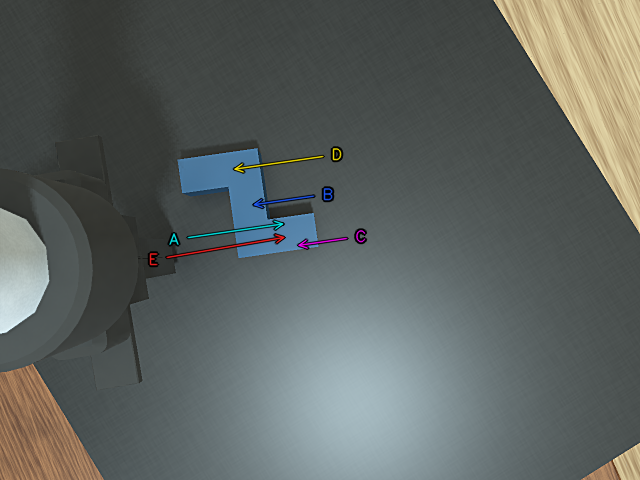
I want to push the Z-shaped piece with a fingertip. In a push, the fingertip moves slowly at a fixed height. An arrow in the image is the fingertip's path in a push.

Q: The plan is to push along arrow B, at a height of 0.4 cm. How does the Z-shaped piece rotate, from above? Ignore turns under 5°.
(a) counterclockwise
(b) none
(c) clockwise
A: b

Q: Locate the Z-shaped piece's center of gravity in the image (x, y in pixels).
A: (250, 204)
